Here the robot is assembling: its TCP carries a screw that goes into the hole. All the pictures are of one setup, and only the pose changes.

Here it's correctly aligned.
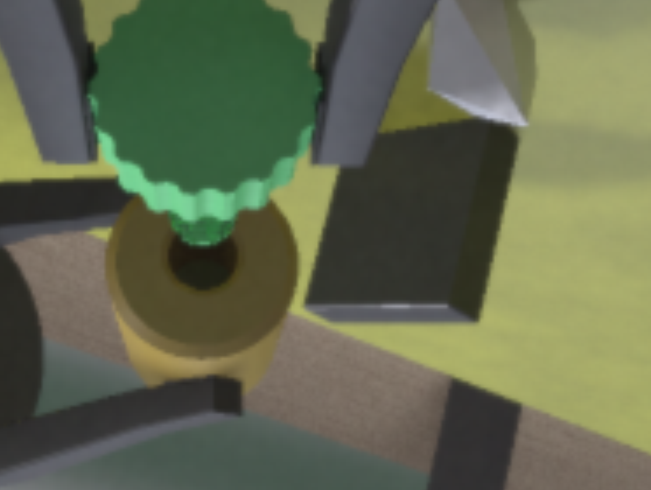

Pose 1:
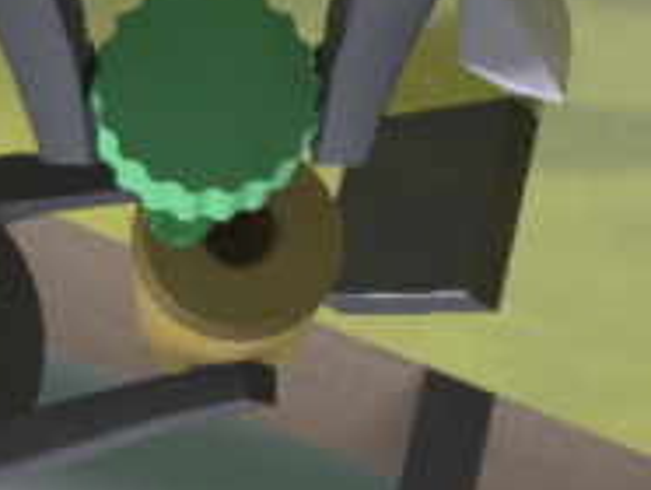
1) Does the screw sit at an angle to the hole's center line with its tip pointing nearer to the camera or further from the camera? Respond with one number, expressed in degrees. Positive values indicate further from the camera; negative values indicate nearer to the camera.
0
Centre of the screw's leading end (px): [180, 211]
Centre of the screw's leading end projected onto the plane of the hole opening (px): [180, 224]
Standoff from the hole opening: 0.74 cm
